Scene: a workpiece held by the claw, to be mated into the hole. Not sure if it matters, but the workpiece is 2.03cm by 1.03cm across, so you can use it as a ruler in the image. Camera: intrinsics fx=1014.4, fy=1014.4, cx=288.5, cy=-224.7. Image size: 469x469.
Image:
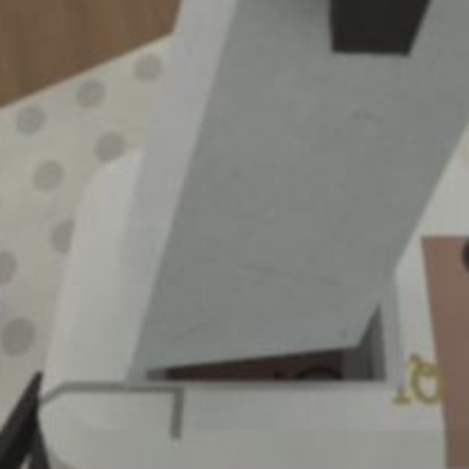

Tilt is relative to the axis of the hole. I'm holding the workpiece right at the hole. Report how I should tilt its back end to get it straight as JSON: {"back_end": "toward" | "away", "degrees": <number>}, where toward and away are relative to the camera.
{"back_end": "away", "degrees": 2.6}
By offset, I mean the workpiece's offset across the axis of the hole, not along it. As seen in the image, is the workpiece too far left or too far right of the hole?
Too far left
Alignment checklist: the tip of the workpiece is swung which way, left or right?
left
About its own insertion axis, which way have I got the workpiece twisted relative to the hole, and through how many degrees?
Counterclockwise, through 13.3 degrees.
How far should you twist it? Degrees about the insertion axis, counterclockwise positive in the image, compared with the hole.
-13.3
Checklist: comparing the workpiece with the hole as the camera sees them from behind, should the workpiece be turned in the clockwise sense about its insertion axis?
Yes
